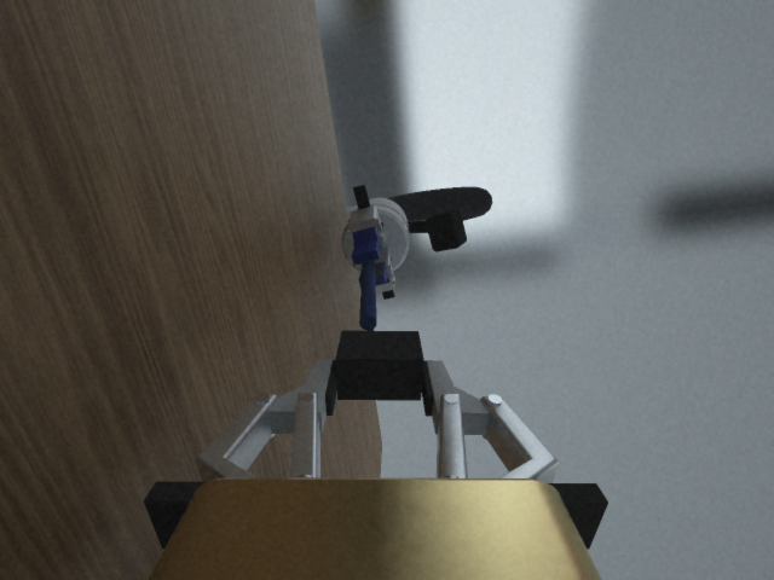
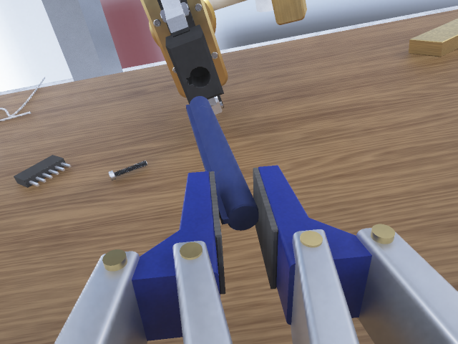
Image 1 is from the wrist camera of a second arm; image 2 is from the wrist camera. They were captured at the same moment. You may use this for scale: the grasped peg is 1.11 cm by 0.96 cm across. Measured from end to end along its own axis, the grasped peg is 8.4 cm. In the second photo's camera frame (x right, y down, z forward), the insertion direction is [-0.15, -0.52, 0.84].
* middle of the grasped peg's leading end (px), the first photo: (368, 323)
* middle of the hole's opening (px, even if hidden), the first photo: (372, 346)
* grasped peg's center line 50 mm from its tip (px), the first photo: (368, 283)
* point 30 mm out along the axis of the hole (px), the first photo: (374, 316)
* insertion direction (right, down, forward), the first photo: [0.01, 0.40, -0.92]
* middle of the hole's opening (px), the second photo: (200, 77)
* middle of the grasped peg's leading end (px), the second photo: (199, 105)
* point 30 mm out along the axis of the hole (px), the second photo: (205, 97)
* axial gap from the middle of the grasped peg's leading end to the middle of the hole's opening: 29.1 mm
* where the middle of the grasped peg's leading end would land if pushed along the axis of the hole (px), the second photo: (194, 85)
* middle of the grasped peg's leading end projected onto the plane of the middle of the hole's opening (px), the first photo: (365, 353)
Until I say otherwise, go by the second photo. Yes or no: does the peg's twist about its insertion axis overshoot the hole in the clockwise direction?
Yes
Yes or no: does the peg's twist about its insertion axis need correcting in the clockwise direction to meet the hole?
No
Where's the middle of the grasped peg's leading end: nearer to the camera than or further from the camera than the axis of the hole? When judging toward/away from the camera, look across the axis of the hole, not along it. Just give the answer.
further
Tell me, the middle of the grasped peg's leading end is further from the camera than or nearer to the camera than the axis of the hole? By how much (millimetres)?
further, 3.6 mm
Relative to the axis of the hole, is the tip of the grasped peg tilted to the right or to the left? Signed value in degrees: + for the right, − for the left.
-4
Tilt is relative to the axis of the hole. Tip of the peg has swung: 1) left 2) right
1
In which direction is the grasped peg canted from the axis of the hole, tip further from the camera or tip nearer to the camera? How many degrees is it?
nearer, 2°
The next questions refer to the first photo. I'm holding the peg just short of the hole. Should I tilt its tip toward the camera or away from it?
Toward the camera.
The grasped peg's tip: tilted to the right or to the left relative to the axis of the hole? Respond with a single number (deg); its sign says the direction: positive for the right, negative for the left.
2
